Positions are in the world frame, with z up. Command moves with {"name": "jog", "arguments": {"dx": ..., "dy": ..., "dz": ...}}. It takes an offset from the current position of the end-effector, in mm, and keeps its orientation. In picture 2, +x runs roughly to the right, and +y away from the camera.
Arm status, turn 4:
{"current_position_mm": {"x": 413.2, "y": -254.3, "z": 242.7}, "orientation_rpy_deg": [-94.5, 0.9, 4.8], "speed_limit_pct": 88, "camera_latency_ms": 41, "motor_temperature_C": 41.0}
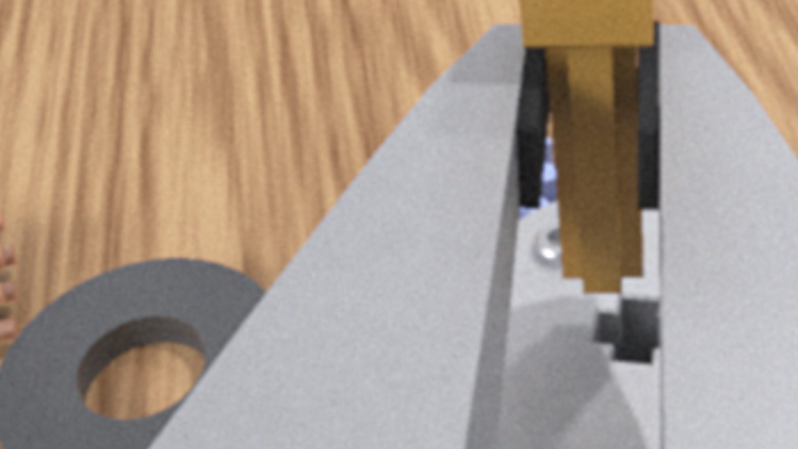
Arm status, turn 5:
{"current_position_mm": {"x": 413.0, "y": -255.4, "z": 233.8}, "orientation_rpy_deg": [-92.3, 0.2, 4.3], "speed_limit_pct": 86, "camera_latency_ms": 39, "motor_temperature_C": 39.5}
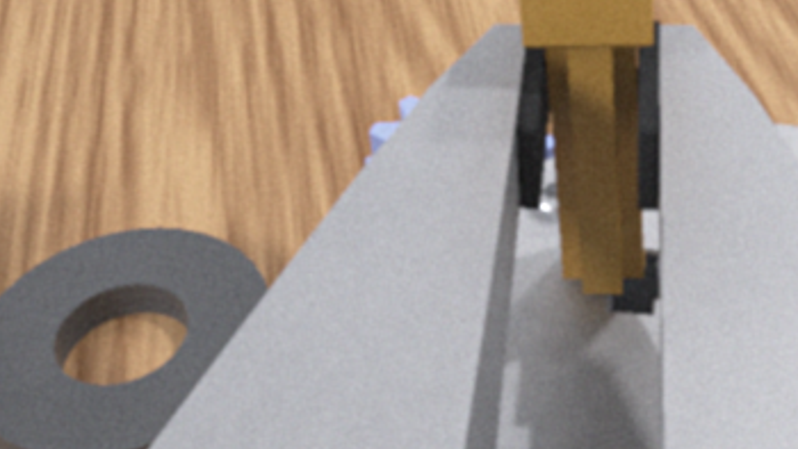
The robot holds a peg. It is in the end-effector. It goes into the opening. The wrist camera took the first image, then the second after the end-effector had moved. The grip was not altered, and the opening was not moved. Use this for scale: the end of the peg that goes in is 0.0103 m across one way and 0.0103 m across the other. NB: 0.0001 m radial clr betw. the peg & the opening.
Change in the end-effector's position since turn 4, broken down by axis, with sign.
{"x": -0.2, "y": -1.1, "z": -8.9}
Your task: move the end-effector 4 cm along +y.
{"name": "jog", "arguments": {"dx": 0.0, "dy": 40.0, "dz": 0.0}}
